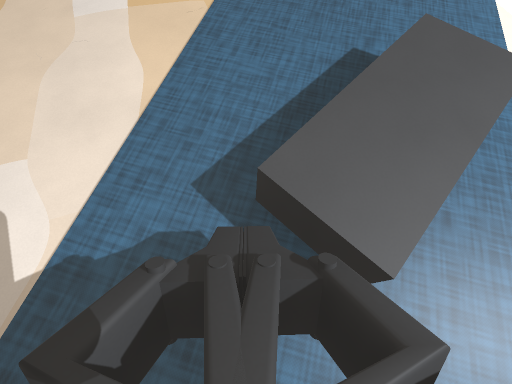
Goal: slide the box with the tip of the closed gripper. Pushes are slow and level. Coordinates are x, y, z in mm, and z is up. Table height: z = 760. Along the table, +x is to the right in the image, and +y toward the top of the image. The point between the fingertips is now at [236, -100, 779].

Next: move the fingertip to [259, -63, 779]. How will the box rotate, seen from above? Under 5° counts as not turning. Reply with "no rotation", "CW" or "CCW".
CW
